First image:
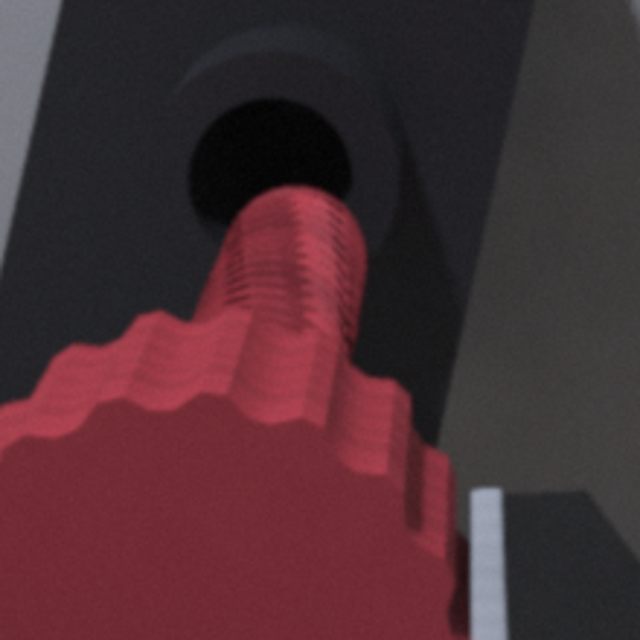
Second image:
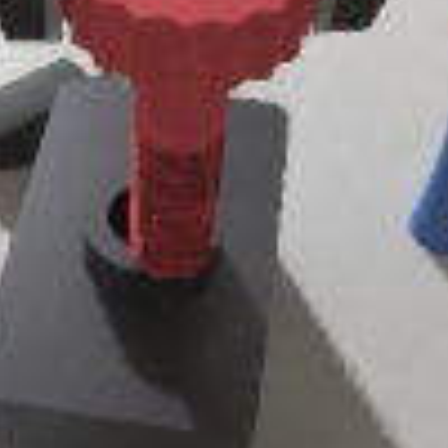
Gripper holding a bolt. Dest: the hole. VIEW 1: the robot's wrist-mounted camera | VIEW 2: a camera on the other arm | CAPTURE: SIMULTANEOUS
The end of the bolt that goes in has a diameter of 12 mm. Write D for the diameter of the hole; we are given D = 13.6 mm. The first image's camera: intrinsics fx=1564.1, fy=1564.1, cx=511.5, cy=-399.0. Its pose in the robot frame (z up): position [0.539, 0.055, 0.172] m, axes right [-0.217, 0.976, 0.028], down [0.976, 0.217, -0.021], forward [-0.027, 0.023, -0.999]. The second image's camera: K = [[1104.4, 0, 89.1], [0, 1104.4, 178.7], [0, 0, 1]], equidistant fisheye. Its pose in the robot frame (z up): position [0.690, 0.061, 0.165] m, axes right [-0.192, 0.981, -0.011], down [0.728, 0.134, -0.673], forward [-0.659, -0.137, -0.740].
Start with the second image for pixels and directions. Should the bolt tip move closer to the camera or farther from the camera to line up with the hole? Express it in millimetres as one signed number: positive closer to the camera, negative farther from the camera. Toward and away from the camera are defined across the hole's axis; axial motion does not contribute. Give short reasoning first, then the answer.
The second image: tip at (171, 247), hole at (153, 215)
The first image: tip at (295, 256), hole at (270, 180)
Let g be the gap along the axis, d the offset away from the second image's camera, and s the offset to the right in the second image
s ≈ 2.8 mm
In the second image it looks -4.4 mm out along the axis: 0.65 g + 0.76 d - 0.01 s = -4.4
In the first image it looks 4.9 mm out along the axis: 0.34 g - 0.91 d - 0.22 s = 4.9
Solving: g = 0.3 mm, d = -6.0 mm
Answer: -6.0

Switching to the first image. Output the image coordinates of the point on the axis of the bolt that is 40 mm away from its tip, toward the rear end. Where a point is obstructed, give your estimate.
(217, 538)

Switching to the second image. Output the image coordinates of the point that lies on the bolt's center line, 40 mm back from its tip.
(185, 31)

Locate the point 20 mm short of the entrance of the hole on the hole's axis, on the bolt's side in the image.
(158, 117)

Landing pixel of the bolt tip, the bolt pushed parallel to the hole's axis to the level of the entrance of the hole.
(171, 248)

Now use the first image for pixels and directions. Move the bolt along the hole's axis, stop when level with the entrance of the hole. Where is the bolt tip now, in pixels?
(295, 255)

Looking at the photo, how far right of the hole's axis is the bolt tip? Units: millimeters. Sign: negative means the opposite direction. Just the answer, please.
+3.9

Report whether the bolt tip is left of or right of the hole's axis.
Right
